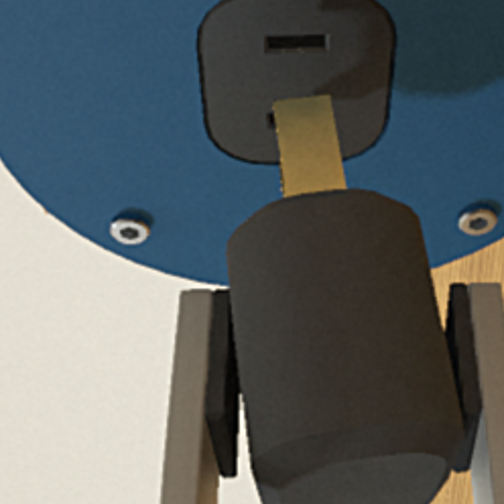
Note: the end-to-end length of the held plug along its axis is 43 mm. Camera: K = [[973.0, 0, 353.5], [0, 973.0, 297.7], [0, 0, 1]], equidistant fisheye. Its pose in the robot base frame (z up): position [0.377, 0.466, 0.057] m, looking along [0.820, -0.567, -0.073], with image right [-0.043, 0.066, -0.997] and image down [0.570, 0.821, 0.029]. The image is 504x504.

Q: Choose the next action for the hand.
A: Swing the held plug's tail end 5.2° left and 8.8° closer to the camera, pivoting on its leading end. Roll it 2.5° clockwise, as seen from its tail end. Shift the held plug 0.6 mm closer to the camera. Then slide it straight in.
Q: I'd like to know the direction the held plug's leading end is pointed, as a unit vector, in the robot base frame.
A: [-0.15, -0.98, 0.09]
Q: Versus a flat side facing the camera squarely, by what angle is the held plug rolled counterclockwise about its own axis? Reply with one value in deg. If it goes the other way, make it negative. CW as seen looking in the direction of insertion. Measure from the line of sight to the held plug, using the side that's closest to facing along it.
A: -3.5
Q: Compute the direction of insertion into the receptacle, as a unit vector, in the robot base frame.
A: [0.00, -1.00, 0.00]
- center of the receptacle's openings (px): [296, 83]
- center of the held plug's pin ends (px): [302, 132]
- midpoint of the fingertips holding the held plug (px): [341, 320]
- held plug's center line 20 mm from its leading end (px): [326, 283]
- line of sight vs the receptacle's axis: 42.6°
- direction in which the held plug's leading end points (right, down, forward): [-0.15, -0.89, 0.43]
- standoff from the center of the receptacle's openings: 7.9 mm
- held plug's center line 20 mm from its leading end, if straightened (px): [309, 270]
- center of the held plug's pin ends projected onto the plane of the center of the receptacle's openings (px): [300, 86]
